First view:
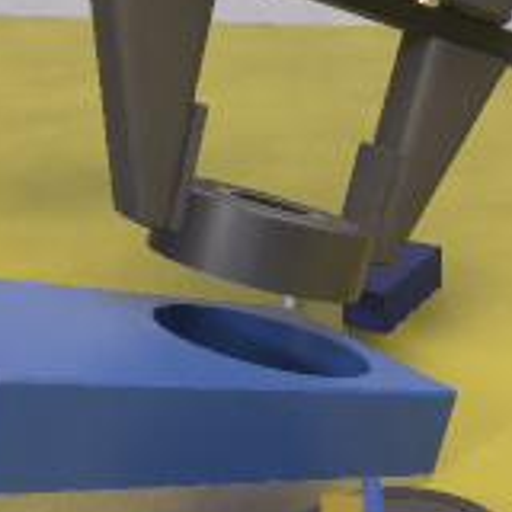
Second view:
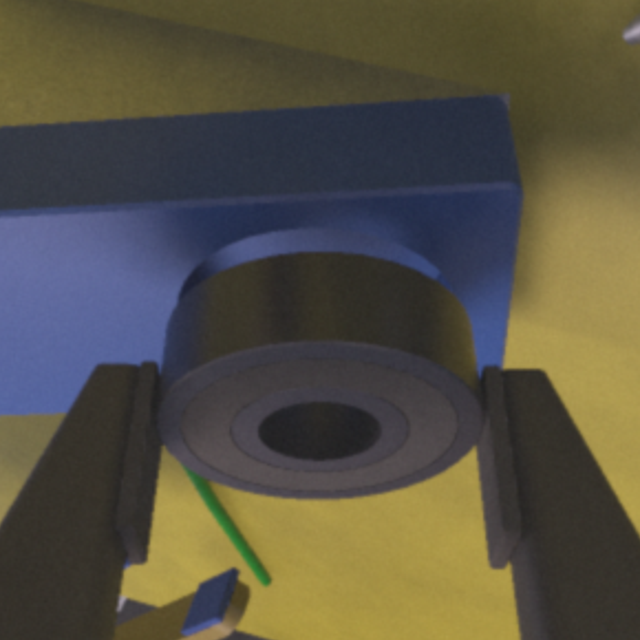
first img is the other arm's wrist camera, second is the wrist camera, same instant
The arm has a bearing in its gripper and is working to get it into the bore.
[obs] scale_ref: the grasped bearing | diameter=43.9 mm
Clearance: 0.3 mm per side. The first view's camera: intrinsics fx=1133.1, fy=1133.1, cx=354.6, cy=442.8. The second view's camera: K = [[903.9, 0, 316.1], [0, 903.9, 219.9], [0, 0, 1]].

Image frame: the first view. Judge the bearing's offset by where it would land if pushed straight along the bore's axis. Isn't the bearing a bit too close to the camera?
No

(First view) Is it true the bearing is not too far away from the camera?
No

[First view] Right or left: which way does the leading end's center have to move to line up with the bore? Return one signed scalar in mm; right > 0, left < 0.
5.1
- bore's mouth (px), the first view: x=262, y=339
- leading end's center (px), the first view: x=253, y=269
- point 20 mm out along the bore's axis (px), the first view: x=287, y=240
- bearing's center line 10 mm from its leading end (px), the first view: x=266, y=221
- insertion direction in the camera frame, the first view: [-0.26, 0.92, 0.28]
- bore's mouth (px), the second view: x=316, y=317
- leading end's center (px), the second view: x=319, y=346
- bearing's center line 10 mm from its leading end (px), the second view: x=319, y=408
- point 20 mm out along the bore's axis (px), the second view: x=315, y=431
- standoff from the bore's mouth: 11.6 mm
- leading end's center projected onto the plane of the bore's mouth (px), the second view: x=319, y=281
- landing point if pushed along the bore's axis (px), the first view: x=240, y=324

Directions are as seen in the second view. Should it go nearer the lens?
No
